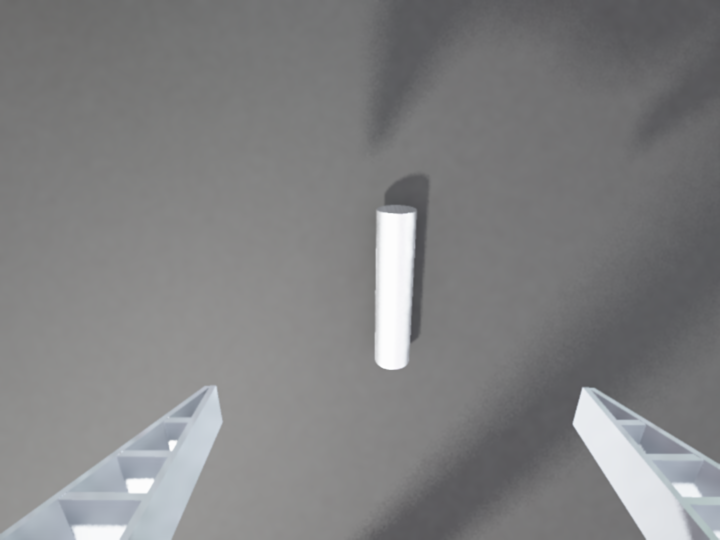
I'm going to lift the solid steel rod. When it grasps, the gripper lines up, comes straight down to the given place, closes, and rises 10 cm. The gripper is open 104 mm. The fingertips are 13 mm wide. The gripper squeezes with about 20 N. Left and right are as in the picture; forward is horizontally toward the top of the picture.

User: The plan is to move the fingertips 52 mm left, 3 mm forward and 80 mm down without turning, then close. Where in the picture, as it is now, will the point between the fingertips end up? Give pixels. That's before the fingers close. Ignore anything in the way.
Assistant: (276, 281)

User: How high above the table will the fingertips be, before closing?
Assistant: 6 mm

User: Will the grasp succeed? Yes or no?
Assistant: No

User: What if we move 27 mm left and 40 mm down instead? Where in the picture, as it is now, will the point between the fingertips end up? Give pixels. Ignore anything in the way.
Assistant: (318, 332)

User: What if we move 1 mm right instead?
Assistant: (400, 404)

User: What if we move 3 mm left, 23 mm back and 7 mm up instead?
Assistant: (385, 481)
